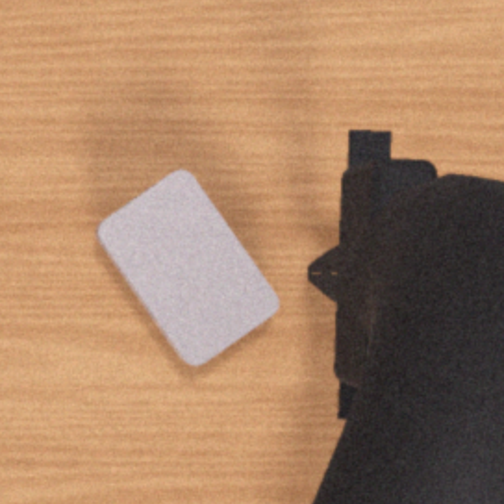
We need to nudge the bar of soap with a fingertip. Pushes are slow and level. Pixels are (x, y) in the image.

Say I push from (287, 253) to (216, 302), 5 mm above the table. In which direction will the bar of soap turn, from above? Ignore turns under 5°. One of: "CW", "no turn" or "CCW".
CW
